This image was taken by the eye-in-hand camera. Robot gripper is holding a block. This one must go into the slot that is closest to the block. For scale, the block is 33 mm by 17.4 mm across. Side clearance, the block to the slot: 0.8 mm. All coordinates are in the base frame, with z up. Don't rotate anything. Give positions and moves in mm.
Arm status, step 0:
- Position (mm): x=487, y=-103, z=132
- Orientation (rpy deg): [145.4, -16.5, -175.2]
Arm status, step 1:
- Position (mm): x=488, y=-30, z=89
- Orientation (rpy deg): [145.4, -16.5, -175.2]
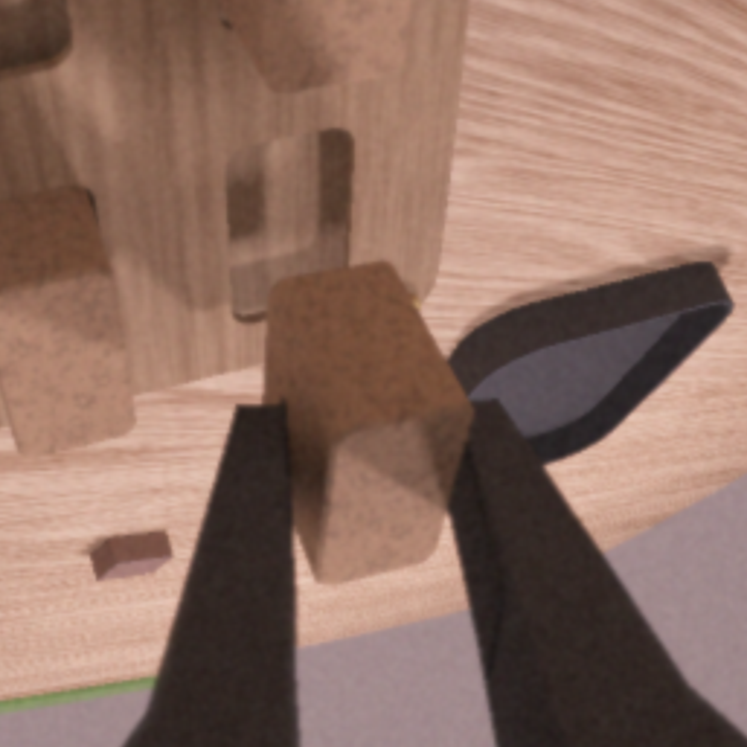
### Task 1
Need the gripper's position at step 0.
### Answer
x=487, y=-103, z=132
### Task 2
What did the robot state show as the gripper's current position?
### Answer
x=488, y=-30, z=89
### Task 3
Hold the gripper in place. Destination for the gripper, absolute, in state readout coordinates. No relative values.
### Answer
x=488, y=-30, z=89
